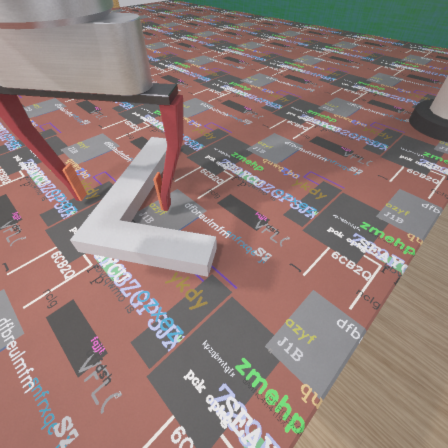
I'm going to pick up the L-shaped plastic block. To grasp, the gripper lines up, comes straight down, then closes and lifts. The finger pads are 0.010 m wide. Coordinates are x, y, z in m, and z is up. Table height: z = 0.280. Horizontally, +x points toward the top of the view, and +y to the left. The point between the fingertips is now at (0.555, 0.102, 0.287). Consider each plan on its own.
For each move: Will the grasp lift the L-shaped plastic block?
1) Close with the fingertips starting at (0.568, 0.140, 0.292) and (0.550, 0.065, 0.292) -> Yes
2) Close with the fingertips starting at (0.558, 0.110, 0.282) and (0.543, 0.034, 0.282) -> No
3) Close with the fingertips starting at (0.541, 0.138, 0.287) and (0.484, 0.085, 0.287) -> No
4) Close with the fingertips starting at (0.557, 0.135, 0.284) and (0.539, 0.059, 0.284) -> Yes
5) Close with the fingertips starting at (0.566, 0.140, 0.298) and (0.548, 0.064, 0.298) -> No
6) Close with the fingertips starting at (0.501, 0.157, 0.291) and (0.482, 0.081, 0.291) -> No
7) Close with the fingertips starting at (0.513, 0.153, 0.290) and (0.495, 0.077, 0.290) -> No
